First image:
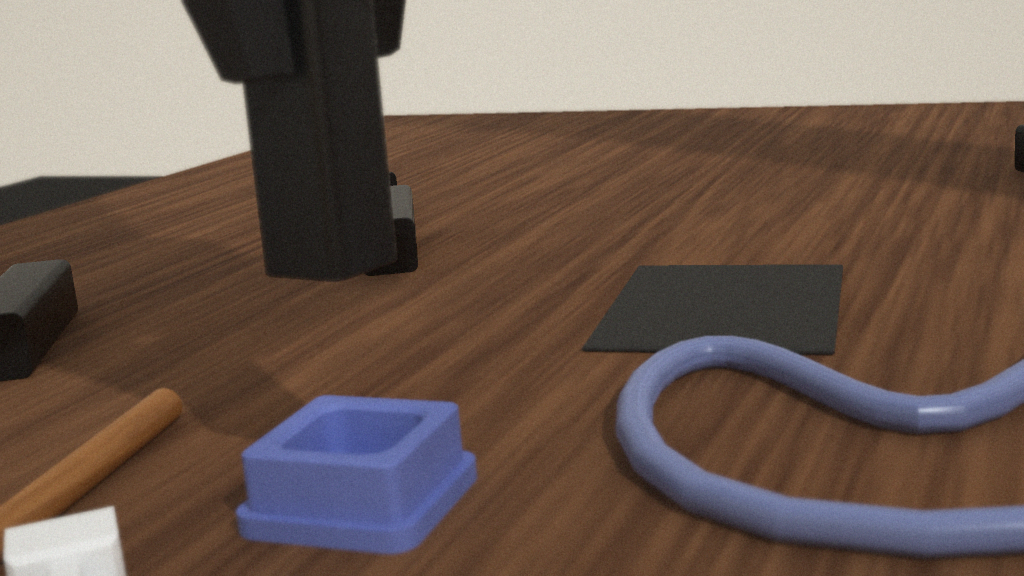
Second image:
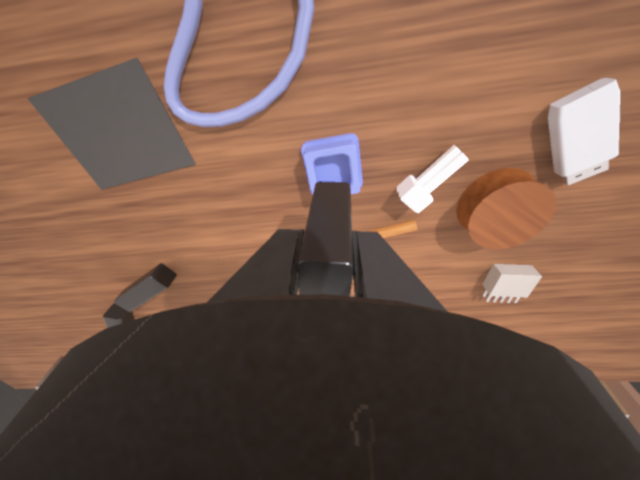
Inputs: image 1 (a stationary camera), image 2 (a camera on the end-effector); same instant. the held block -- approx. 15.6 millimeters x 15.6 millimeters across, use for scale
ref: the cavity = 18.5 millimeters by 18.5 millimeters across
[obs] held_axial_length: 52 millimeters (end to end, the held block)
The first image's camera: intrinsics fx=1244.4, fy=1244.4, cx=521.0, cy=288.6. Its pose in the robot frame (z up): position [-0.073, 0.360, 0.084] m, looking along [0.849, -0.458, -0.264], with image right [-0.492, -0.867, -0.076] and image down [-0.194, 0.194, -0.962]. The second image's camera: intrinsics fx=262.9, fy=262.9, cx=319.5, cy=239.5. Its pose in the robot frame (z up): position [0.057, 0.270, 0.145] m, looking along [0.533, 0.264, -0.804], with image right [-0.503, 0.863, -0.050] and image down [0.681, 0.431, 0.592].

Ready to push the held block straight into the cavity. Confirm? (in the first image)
Not yet. Roll the held block 11° counterclockwise, as seen from its back end. Then slide it straight in.
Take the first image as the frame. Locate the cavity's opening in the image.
(353, 427)
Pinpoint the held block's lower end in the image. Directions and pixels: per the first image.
(332, 268)
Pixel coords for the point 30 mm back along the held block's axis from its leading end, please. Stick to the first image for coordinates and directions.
(310, 70)
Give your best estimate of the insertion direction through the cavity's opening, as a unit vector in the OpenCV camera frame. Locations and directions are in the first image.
[0.08, 0.96, 0.26]
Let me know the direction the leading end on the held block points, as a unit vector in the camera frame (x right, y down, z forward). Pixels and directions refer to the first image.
[0.07, 0.97, 0.23]
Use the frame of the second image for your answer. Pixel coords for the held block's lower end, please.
(332, 197)
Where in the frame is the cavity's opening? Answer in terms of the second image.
(332, 174)
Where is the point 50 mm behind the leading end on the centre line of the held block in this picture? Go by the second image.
(325, 278)
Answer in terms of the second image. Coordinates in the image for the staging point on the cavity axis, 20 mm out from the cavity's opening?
(332, 190)
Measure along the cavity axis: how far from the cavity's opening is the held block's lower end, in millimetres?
26 mm
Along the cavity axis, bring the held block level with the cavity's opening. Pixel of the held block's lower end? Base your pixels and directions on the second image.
(332, 174)
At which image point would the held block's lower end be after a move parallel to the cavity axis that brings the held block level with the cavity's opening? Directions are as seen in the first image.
(351, 427)
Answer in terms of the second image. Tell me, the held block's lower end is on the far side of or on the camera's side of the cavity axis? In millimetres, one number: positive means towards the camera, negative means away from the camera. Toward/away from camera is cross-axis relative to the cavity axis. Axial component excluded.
0
